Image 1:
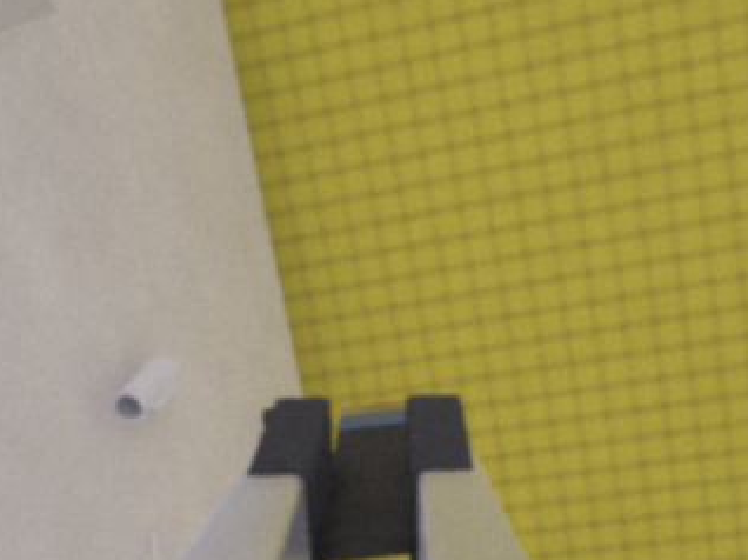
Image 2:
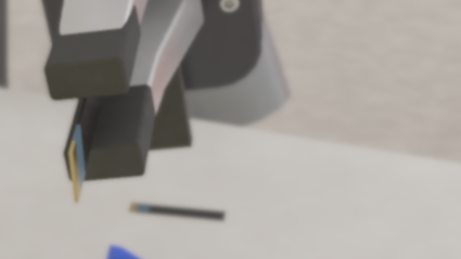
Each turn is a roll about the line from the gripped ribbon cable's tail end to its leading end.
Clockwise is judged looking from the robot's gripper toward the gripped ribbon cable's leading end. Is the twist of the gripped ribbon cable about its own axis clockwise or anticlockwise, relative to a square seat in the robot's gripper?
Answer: Anticlockwise
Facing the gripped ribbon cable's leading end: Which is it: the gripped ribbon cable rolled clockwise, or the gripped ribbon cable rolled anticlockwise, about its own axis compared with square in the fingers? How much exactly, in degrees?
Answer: 6° clockwise
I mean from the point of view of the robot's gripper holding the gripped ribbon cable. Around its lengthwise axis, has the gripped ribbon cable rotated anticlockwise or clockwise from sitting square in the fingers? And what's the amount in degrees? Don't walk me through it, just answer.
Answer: 6° anticlockwise
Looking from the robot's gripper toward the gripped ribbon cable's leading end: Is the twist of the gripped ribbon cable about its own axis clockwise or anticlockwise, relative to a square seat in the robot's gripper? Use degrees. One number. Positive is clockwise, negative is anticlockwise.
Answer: -6
